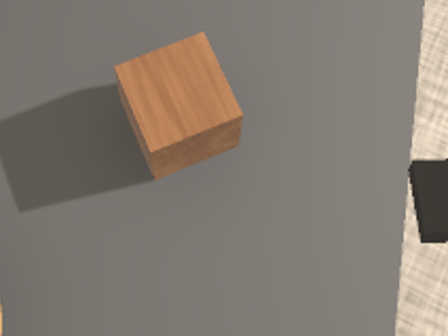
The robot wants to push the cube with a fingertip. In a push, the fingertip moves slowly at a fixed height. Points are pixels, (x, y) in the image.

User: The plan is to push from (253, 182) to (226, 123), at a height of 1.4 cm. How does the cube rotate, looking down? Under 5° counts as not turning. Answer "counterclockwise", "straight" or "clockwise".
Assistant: counterclockwise
